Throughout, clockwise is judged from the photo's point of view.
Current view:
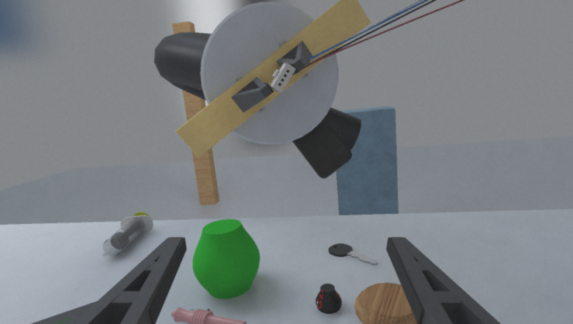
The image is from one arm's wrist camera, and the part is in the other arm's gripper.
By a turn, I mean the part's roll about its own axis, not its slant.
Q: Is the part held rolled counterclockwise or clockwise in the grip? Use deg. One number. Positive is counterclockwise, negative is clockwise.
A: 20
